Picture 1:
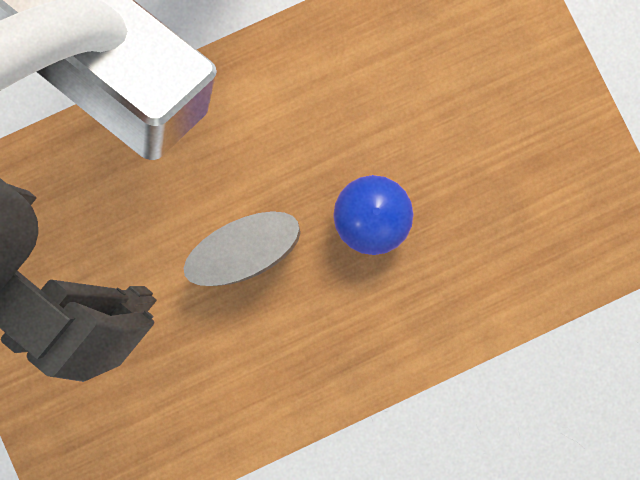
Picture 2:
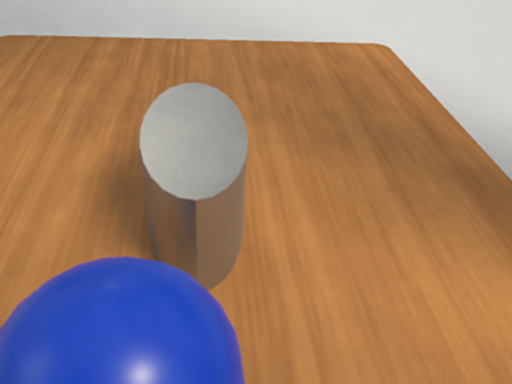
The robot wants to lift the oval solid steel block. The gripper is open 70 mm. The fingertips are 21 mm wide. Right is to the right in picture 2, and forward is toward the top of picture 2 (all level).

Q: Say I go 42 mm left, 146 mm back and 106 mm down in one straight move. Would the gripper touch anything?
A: No.
